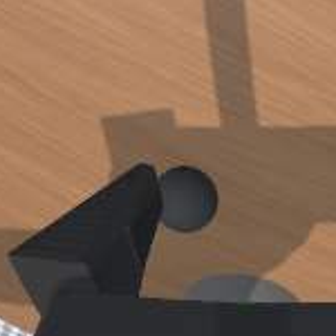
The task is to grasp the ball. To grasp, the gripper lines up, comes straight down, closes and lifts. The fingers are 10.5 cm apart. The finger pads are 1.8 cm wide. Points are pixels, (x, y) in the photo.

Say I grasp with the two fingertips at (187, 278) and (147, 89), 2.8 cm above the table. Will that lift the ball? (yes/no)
no
